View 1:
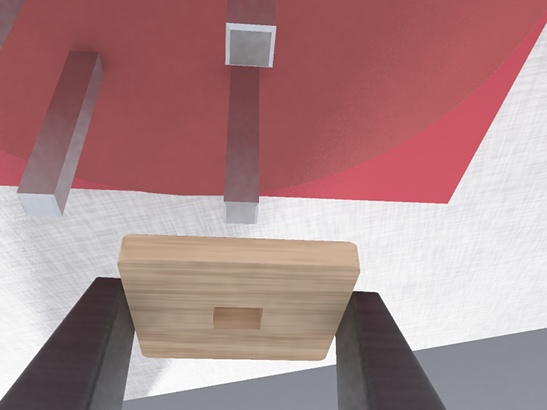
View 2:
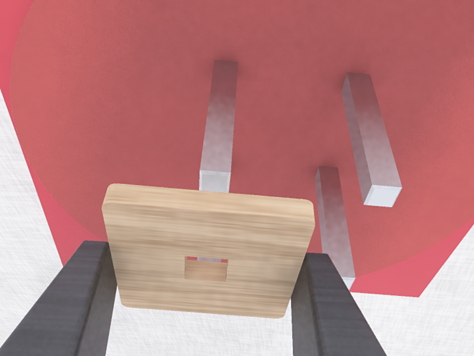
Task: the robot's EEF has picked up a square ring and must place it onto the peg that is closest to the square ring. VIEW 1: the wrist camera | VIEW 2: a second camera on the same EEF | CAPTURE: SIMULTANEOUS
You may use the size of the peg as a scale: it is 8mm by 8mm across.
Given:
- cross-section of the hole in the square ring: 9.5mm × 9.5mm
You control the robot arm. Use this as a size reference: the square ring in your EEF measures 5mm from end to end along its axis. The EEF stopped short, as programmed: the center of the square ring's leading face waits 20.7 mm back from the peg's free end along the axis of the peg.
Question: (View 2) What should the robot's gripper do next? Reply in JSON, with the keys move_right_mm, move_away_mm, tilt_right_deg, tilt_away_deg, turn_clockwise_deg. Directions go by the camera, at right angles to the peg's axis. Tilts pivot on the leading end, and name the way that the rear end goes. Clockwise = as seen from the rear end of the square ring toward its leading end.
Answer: {"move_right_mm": 0.0, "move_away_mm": -0.2, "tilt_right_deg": 0, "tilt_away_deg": 0, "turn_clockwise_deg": 0}

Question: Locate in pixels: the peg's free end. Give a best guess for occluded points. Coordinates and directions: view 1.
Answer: (240, 215)

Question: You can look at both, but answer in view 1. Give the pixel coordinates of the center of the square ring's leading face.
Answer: (238, 294)

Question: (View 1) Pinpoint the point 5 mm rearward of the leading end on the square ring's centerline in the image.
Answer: (237, 317)

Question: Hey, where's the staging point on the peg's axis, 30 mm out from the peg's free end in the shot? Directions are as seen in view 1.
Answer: (236, 338)

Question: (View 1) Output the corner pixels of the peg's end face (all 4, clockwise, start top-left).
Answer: (226, 205), (255, 207), (254, 224), (226, 223)

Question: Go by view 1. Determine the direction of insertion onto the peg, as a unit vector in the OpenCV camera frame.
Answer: [-0.02, -0.78, 0.62]

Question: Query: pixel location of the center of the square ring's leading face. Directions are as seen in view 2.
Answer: (207, 249)

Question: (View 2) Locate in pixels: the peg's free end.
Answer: (214, 183)

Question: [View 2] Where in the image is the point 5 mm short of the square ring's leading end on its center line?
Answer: (205, 268)

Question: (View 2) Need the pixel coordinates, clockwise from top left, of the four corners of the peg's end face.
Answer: (202, 174), (227, 176), (226, 193), (201, 191)

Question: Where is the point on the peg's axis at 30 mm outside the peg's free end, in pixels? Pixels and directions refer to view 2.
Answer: (204, 285)

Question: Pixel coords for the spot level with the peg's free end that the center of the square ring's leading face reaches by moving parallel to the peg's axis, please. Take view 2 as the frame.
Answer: (214, 184)

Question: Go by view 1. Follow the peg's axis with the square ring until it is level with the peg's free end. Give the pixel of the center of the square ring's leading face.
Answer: (240, 214)
